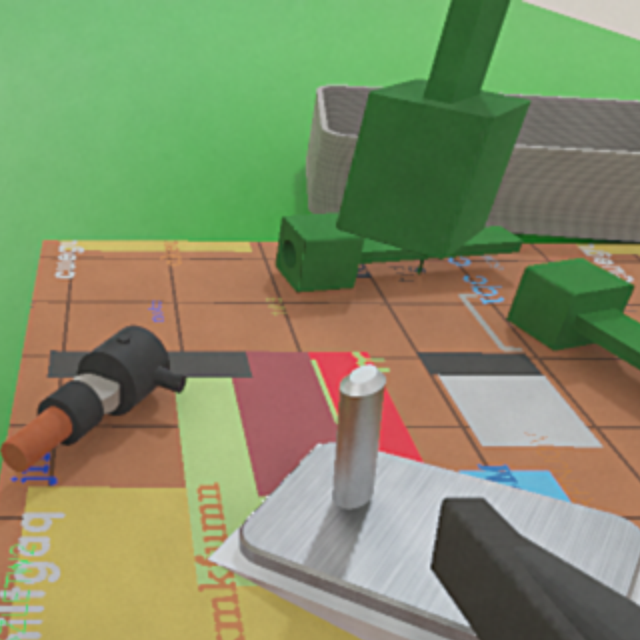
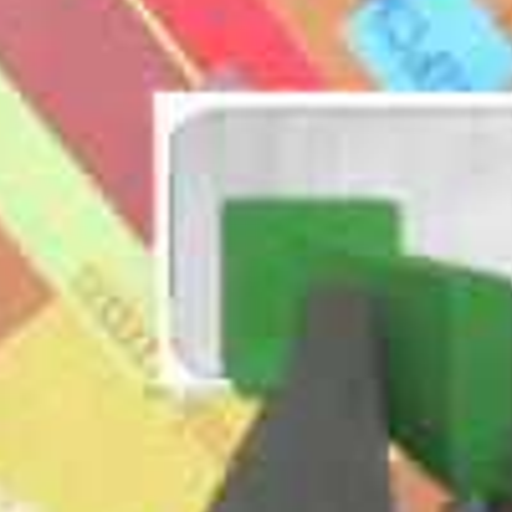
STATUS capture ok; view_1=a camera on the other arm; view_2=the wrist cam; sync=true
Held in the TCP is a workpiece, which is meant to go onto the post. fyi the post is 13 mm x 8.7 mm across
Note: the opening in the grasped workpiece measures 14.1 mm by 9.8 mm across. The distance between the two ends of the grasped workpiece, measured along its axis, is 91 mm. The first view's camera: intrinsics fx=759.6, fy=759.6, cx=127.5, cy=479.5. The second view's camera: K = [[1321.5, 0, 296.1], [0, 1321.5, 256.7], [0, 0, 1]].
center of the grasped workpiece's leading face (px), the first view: (410, 228)
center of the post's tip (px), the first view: (363, 374)
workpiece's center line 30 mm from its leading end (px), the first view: (468, 44)
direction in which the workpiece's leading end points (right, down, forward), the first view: [-0.08, 0.79, 0.60]
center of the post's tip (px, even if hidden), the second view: (257, 258)
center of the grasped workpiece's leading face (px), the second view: (292, 286)
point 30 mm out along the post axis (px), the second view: (246, 286)
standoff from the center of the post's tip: 31.3 mm
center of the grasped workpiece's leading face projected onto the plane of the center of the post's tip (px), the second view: (297, 256)
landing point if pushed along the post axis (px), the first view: (393, 379)

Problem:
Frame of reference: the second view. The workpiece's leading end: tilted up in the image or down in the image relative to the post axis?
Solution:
down

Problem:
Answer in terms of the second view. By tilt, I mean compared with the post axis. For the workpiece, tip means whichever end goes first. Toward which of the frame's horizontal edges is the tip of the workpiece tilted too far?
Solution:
Toward the bottom edge

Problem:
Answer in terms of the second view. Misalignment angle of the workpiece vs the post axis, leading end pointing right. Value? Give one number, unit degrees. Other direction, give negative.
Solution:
-9.8

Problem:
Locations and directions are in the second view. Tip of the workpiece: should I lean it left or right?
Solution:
Right.

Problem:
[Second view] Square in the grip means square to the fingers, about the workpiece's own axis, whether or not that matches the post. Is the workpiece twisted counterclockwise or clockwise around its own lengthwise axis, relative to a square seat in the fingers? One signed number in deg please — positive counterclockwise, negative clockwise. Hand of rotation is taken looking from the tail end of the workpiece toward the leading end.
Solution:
0.4

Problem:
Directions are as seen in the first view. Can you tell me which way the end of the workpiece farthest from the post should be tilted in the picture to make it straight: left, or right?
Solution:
Left

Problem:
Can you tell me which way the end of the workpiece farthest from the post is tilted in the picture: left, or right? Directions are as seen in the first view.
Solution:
Right
